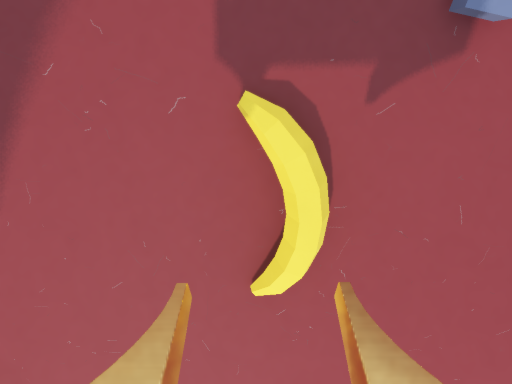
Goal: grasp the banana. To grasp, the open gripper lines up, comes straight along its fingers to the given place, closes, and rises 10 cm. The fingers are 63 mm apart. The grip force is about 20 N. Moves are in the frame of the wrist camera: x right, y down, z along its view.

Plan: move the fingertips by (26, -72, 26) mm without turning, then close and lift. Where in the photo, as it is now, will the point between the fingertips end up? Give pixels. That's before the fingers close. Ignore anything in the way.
(312, 134)

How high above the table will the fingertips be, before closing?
22 mm

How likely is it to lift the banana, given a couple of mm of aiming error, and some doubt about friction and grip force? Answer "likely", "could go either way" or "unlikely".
unlikely
